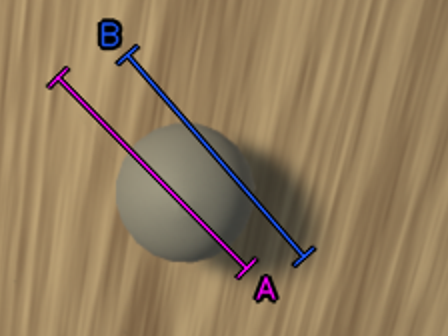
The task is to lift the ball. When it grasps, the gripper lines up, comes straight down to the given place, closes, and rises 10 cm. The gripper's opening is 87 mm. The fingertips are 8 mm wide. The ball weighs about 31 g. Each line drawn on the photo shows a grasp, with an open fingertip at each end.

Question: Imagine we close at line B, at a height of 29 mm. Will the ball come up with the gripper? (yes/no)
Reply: no
